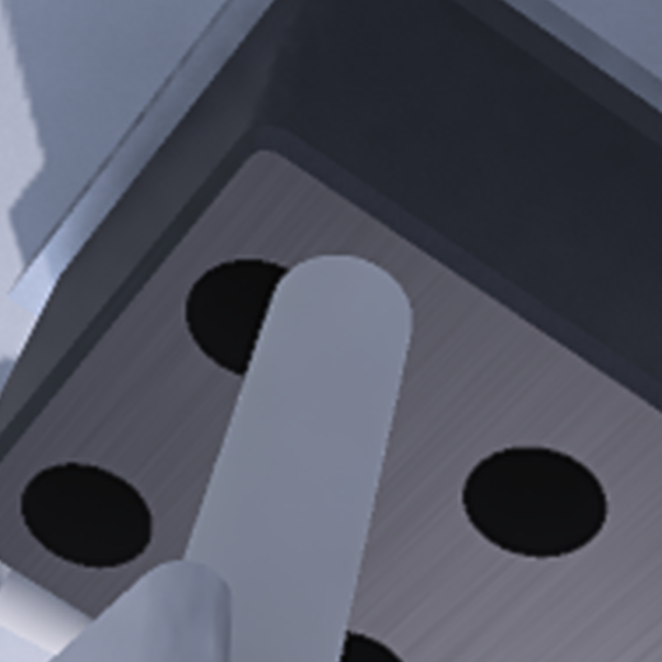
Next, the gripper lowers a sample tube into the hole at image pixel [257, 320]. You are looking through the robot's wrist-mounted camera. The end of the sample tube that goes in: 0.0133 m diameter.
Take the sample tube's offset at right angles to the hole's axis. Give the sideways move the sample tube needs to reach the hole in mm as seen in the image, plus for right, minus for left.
-7.7 mm
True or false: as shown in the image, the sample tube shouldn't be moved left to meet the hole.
False
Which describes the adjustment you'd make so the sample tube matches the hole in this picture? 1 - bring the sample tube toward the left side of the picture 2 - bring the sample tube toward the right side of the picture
1
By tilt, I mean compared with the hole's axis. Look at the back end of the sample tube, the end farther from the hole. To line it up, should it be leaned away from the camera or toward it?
Away
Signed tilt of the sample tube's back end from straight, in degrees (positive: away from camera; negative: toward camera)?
-5°
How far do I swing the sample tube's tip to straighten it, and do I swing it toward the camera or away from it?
5°, toward the camera
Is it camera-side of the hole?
Yes.
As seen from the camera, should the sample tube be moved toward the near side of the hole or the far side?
far
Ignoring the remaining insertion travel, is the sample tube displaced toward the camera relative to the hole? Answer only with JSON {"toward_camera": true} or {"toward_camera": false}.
{"toward_camera": true}
